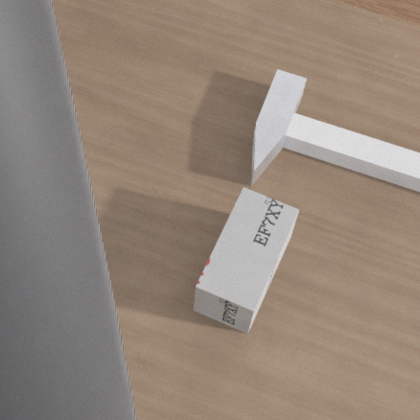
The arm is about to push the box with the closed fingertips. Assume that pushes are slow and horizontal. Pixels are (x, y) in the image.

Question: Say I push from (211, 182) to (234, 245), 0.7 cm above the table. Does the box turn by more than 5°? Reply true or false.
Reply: true
